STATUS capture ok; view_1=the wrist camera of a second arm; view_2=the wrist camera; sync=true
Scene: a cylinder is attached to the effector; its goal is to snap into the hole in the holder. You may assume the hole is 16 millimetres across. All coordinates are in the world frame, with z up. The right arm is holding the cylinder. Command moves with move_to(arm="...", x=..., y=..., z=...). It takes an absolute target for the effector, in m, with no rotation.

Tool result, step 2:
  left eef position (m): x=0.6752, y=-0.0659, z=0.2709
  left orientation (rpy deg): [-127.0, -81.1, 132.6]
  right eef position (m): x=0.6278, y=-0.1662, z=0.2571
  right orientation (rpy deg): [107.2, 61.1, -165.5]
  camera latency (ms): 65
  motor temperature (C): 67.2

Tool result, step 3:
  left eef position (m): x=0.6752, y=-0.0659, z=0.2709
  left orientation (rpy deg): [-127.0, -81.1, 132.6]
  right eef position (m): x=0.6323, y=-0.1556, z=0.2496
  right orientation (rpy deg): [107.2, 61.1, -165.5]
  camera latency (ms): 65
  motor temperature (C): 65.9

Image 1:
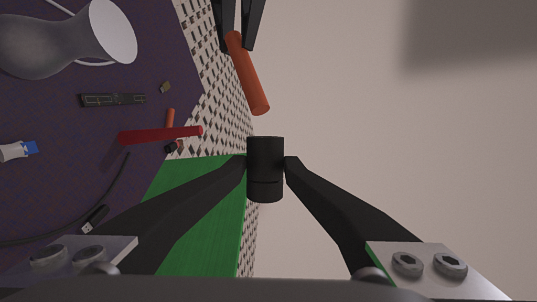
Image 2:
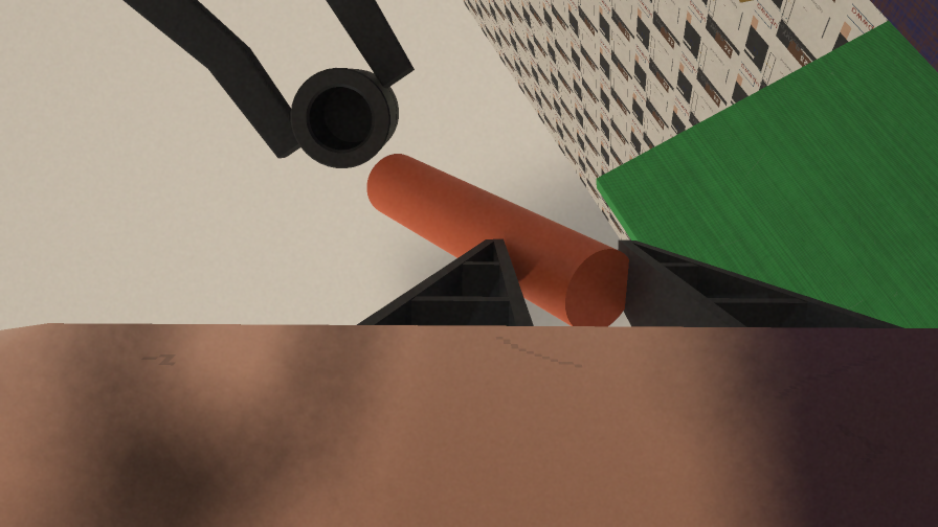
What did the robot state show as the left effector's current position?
x=0.6752, y=-0.0659, z=0.2709
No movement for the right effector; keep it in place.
move_to(arm="right", x=0.6323, y=-0.1556, z=0.2496)
